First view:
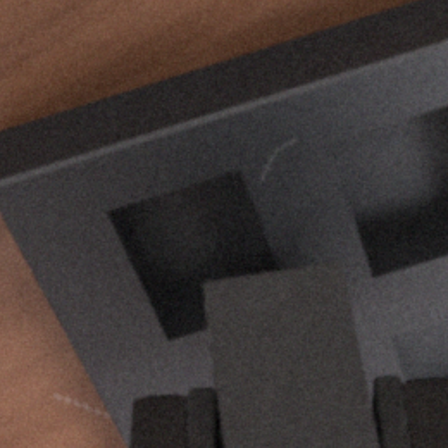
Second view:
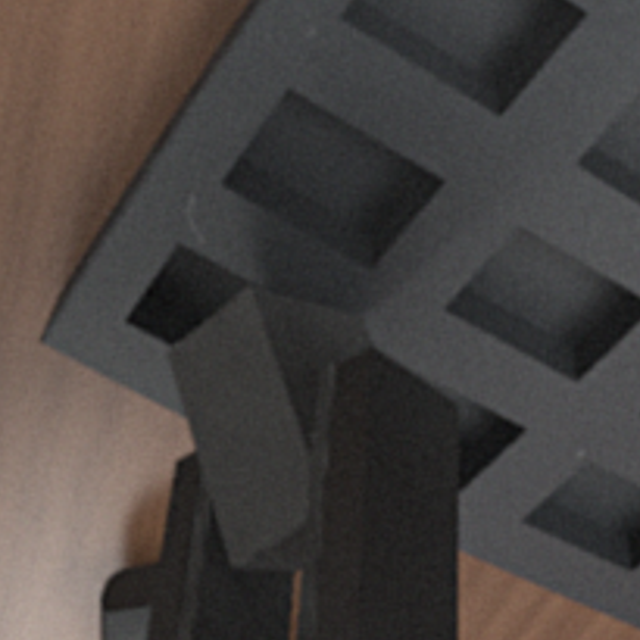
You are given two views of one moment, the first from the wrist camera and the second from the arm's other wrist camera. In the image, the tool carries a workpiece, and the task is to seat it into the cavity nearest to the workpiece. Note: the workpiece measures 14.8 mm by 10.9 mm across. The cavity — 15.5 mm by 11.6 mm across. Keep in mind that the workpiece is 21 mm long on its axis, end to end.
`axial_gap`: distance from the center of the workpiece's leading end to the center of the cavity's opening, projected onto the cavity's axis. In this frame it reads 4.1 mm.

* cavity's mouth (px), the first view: [202, 259]
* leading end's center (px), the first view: [269, 297]
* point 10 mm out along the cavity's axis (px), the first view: [210, 344]
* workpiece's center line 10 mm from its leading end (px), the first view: [290, 422]
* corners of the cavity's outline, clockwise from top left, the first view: [106, 211], [240, 169], [291, 303], [168, 341]
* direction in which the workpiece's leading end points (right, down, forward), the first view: [-0.17, -0.86, 0.49]
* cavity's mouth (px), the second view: [223, 322]
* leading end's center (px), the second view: [266, 333]
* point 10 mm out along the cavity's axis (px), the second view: [204, 396]
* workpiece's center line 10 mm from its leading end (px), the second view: [300, 432]
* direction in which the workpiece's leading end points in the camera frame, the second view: [-0.36, -0.77, 0.53]
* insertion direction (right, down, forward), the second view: [0.02, -0.54, 0.84]
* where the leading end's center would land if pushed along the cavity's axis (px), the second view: [272, 303]
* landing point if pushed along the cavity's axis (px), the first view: [264, 264]
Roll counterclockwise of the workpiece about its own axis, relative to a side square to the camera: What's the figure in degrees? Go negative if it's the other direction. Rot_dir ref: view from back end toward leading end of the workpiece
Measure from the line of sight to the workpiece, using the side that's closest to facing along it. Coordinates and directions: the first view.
-4
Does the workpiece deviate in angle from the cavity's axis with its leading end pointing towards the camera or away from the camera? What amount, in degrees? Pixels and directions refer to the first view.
towards, 32 degrees
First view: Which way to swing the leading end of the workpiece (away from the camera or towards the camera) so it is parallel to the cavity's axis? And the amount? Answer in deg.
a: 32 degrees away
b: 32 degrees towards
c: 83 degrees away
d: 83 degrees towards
a
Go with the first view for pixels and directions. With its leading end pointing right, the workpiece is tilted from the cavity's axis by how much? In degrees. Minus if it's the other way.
-1
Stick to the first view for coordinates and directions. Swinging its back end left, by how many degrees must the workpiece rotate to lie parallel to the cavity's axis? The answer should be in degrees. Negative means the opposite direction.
1
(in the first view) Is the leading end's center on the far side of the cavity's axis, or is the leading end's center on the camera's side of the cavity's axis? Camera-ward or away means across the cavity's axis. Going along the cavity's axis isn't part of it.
far side
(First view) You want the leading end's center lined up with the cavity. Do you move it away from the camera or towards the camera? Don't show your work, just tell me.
towards
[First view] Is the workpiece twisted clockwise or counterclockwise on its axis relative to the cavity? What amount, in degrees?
clockwise, 13 degrees
